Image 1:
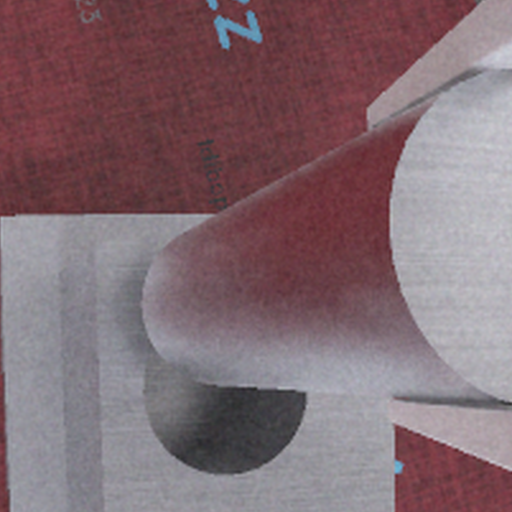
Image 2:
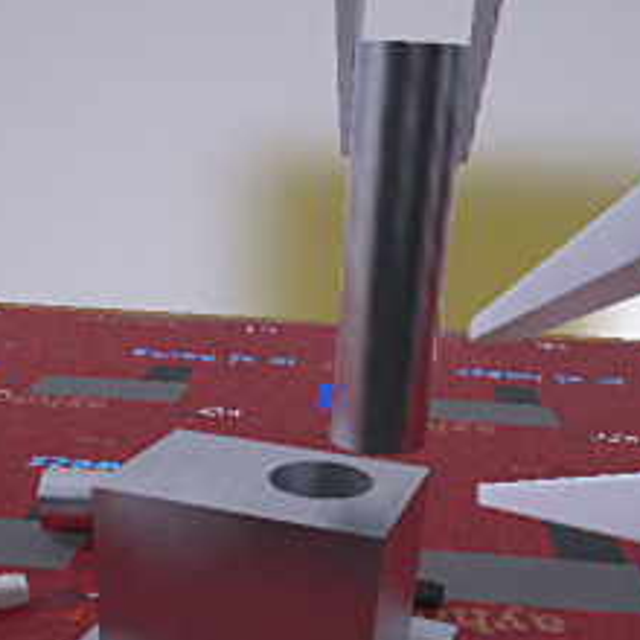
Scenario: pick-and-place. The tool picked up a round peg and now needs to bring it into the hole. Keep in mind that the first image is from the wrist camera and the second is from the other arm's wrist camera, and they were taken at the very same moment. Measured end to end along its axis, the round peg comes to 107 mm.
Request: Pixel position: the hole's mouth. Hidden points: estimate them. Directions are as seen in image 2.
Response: [321, 479]
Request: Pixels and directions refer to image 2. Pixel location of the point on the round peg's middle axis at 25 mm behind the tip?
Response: [385, 359]
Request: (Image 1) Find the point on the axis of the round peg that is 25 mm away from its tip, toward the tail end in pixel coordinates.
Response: [262, 295]
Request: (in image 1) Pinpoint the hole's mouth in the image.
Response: [227, 390]
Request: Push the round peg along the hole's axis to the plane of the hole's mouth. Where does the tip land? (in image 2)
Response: [374, 482]
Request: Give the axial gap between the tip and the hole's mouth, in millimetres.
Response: 14
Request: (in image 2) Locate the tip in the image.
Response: [377, 439]
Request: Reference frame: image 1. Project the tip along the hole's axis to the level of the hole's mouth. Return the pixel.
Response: [202, 308]
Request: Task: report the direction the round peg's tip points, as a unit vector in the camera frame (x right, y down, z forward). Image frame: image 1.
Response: [-0.21, -0.06, 0.98]
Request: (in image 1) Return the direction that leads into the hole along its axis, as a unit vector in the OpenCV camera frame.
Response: [-0.21, -0.06, 0.98]
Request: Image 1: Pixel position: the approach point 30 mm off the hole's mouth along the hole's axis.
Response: [274, 393]
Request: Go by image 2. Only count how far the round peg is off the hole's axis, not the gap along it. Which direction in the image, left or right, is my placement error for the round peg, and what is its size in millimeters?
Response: Right, 17 mm
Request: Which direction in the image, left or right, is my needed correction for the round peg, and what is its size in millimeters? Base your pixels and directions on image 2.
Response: Left, 17 mm
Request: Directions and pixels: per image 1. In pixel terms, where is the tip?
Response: [221, 304]
